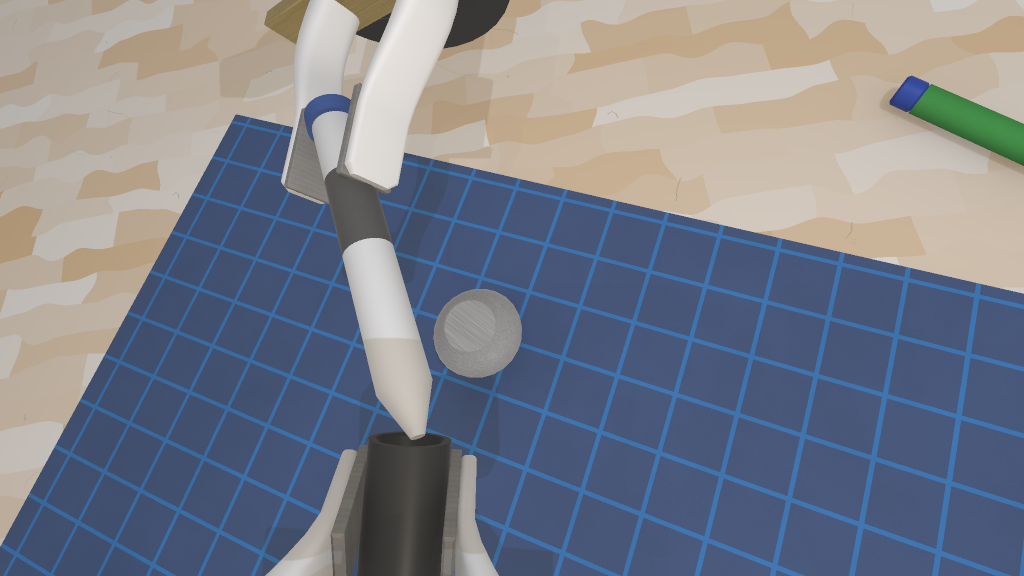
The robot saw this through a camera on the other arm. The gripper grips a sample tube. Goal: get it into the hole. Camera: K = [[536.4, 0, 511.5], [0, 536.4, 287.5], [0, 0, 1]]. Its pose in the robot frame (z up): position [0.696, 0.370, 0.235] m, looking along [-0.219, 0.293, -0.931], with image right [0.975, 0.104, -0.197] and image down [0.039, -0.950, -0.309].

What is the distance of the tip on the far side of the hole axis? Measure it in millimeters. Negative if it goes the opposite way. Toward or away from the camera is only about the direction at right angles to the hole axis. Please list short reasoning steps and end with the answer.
Tip at [417, 436], hole at [410, 438]
Gap along the axis ≈ 0.9 mm
Pushed straight in, it lands at [417, 441]
Its miss has a component of 2.5 px toward the camera
Scale that way ≈ 0.94 px/mm
Offset = 2.5 / 0.94 = 2.7 mm
Final answer: -2.7
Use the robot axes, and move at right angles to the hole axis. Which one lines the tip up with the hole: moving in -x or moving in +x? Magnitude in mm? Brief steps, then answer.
Move right ≈ -1.5 mm, along [0.93, 0.08, -0.36]
Move away from the camera ≈ 2.6 mm, along [-0.37, 0.19, -0.91]
x: -1.5 × 0.93 + 2.6 × -0.37 = -2.4 mm
Final answer: -x, 2.4 mm
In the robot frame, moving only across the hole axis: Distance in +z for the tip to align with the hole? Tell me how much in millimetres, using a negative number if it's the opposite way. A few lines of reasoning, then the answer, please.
Move right ≈ -1.5 mm, along [0.93, 0.08, -0.36]
Move away from the camera ≈ 2.6 mm, along [-0.37, 0.19, -0.91]
z: -1.5 × -0.36 + 2.6 × -0.91 = -1.8 mm
Final answer: -1.8
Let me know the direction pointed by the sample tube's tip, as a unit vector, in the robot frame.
[0.45, -0.89, 0.07]
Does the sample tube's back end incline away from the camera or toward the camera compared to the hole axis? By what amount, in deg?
Away, 25 degrees
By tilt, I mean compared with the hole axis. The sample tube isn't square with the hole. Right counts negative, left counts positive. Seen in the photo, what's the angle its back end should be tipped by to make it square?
-19°
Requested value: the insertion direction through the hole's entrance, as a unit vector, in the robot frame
[0.00, -0.98, -0.21]
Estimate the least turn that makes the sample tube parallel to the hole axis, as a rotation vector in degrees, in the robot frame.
[15, 6, -26]
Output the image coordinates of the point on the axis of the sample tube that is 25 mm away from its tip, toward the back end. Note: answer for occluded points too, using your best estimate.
[389, 330]
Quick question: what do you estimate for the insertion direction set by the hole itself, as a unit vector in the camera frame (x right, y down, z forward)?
[-0.06, 0.99, -0.09]
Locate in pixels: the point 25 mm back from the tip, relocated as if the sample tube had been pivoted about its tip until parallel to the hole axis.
[427, 315]
